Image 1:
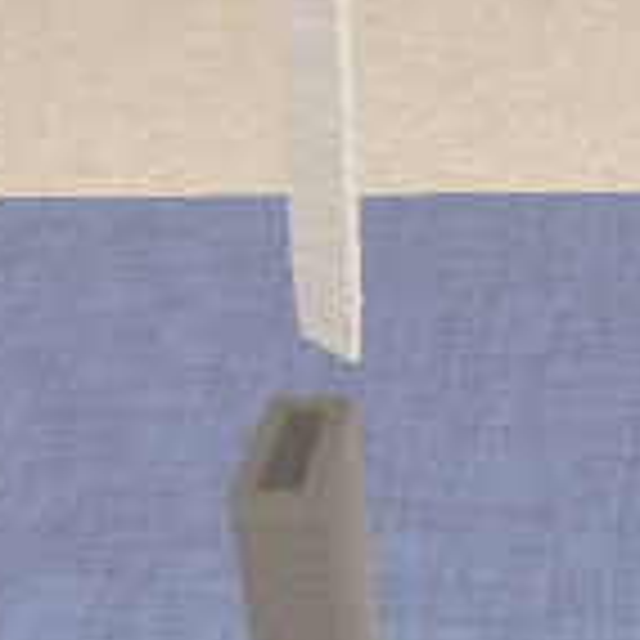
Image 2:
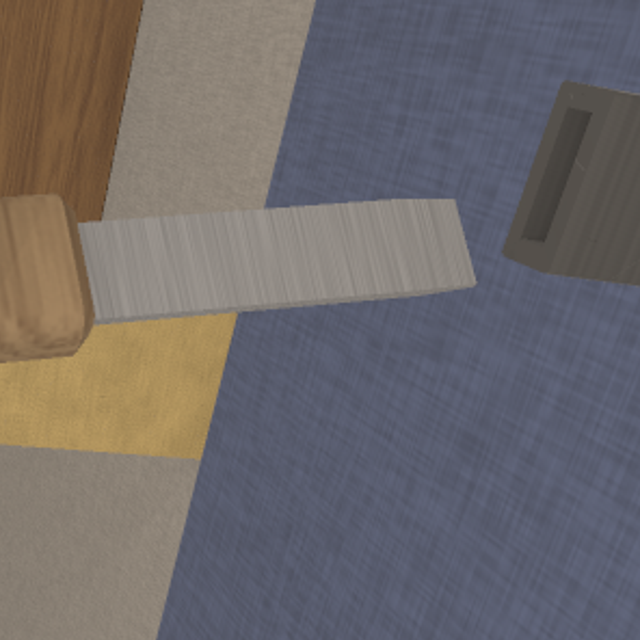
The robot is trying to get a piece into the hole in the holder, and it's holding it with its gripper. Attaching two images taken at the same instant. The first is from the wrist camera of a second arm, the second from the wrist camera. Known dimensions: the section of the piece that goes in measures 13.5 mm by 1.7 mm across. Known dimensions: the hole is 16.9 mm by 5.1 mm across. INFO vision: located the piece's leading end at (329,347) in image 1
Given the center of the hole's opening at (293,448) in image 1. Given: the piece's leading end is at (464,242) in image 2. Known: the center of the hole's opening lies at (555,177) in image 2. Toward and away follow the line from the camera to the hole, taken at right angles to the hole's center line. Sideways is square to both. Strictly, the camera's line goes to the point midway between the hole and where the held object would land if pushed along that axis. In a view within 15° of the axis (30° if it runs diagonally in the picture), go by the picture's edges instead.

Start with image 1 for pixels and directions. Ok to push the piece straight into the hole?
Not yet. Swing the piece's back end 3.3 deg left and 10.4 deg to the near side, pivoting on its tip. Roll it 42.8 deg clockwise, as seen from its back end. Shift the piece 0.0057 m left and 0.0089 m to the near side. Then guide it straight in.
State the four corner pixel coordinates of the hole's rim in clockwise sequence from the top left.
(287,408), (328,409), (299,491), (255,489)
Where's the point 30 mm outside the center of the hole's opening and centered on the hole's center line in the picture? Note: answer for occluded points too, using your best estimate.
(265,227)
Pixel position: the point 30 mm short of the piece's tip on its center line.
(317,104)
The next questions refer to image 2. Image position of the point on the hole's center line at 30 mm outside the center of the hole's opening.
(356,146)
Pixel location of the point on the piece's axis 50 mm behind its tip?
(113,271)
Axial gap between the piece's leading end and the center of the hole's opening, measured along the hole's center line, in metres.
0.0081 m
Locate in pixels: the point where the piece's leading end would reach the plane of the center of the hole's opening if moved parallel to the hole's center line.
(513,249)
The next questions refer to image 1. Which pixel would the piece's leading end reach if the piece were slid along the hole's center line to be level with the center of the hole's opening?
(335,402)
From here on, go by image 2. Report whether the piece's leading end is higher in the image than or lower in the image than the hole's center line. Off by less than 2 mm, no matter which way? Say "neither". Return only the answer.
Lower
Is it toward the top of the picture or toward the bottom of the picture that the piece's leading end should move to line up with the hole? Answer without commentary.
Up
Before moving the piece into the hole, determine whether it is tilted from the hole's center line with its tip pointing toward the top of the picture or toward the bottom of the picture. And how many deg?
Up, 10.8 deg
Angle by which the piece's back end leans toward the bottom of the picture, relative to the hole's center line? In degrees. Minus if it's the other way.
10.8
